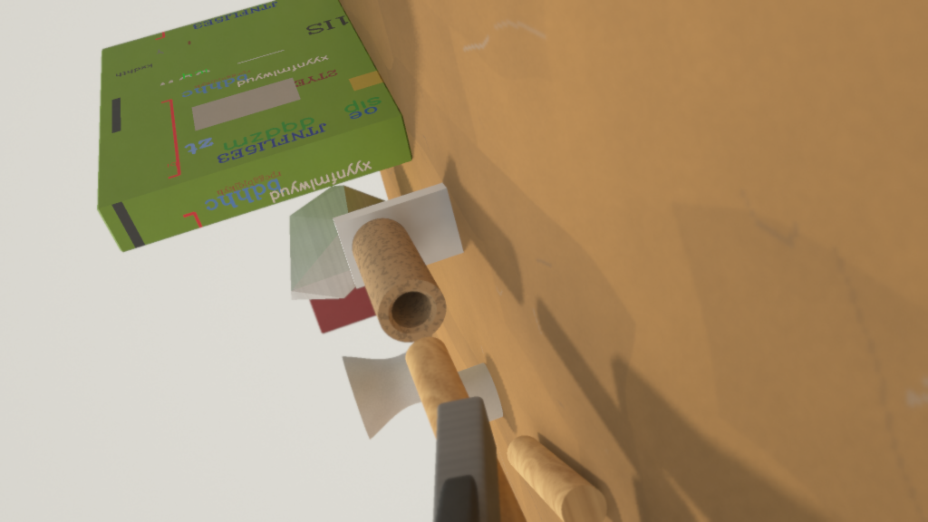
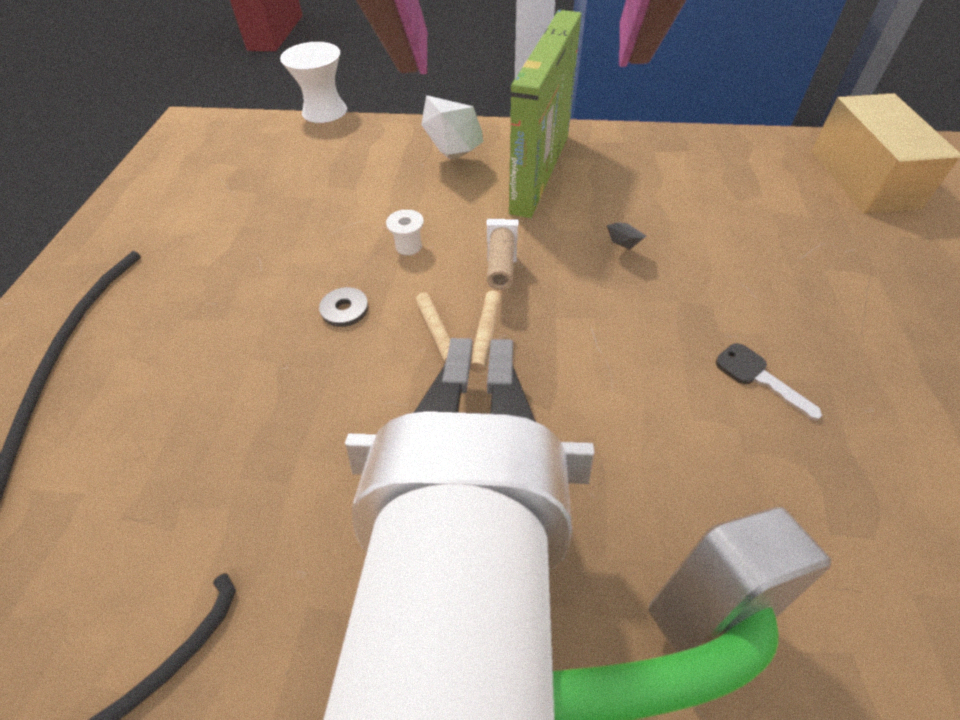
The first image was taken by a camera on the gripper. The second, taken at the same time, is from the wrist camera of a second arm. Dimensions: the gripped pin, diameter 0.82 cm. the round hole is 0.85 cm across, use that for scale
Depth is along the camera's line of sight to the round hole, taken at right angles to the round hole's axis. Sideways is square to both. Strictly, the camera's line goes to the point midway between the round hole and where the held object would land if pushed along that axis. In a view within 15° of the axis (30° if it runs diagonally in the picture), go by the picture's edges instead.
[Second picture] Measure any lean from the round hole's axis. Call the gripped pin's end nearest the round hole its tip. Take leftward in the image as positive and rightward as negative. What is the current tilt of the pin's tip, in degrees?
-6.6°

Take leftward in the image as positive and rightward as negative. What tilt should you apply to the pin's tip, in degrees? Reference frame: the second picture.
6.6°

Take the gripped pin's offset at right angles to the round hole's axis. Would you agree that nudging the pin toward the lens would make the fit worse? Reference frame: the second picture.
Yes

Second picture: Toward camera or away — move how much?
0.7 mm away from the camera.
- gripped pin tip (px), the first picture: [426, 354]
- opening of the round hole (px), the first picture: [412, 311]
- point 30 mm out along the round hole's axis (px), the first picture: [447, 385]
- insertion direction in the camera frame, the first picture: [-0.26, -0.38, 0.89]
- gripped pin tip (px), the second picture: [493, 296]
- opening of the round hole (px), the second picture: [499, 280]
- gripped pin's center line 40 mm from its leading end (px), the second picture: [480, 352]
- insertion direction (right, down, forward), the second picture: [0.06, -0.79, 0.61]
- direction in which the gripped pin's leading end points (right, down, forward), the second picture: [0.17, -0.78, 0.61]
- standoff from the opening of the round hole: 0.0130 m
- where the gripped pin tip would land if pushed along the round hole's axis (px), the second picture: [494, 279]
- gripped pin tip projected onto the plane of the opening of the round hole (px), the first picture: [412, 324]
